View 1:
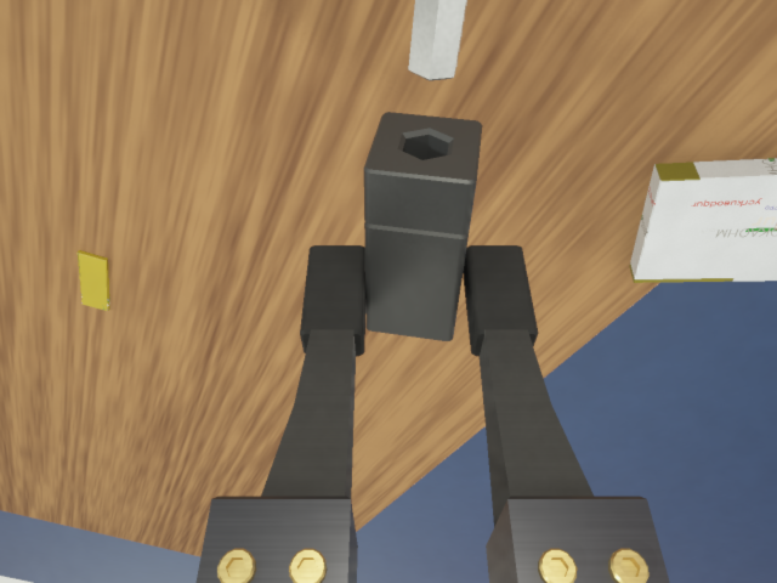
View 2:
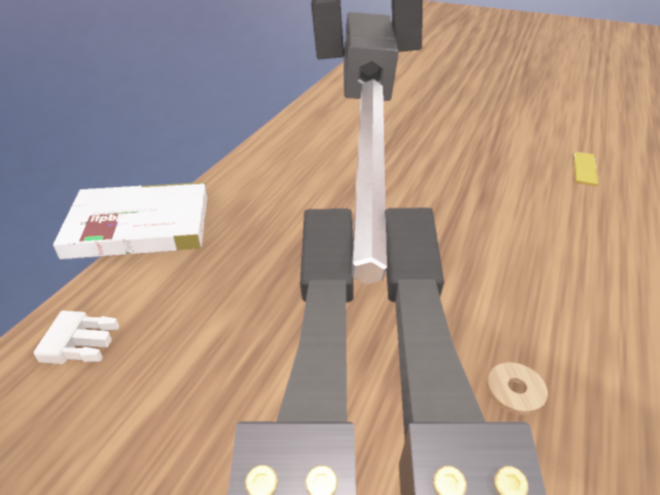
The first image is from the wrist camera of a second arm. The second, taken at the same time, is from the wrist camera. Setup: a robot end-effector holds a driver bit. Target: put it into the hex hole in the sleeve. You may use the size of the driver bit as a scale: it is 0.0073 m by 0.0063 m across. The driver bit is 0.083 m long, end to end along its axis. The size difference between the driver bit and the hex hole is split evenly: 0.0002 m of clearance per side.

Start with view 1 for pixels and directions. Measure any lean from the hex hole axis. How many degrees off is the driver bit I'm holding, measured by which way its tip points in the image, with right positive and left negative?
-3°
